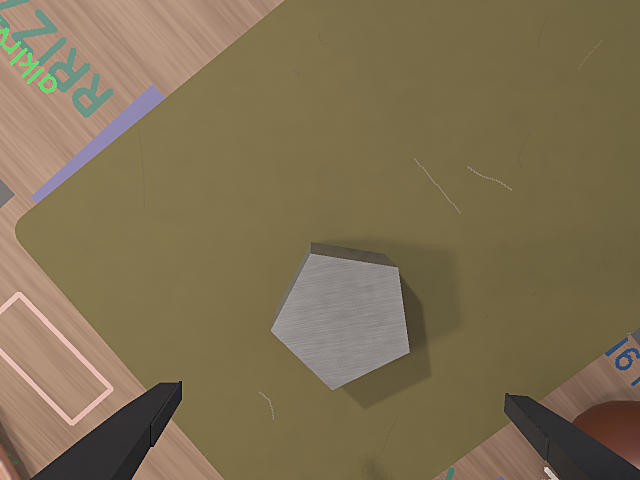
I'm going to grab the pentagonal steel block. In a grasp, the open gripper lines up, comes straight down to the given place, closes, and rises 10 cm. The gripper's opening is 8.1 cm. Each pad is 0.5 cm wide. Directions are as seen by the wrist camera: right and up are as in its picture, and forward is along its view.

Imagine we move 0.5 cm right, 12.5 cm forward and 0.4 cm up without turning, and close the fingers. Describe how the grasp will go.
It's held firmly, and lifts cleanly.

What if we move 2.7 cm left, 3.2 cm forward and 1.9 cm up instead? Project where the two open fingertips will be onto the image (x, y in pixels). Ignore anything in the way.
(123, 300) and (382, 310)
